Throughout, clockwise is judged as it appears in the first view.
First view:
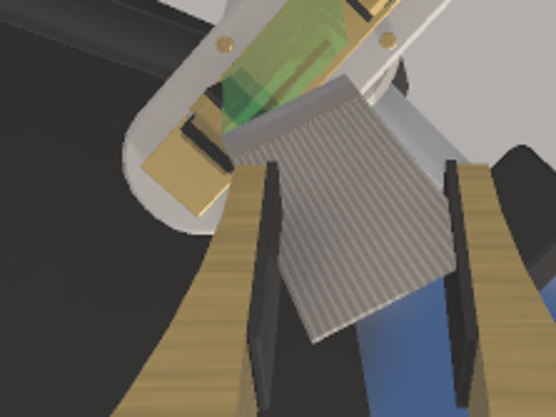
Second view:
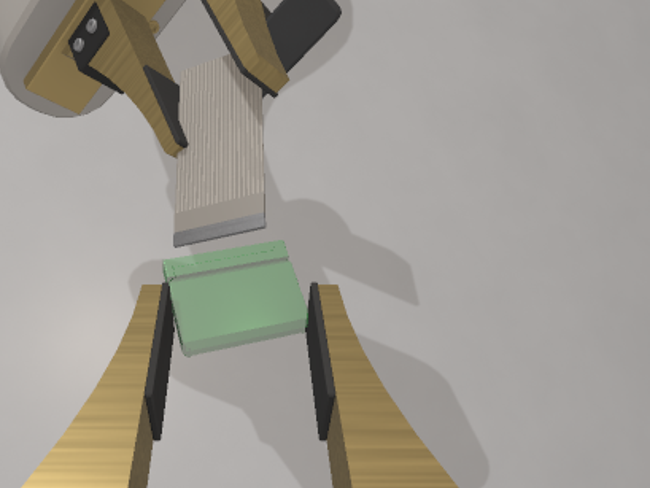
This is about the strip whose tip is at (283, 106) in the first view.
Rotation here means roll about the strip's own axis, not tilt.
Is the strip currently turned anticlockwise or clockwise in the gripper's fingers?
anticlockwise
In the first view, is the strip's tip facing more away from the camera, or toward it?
away
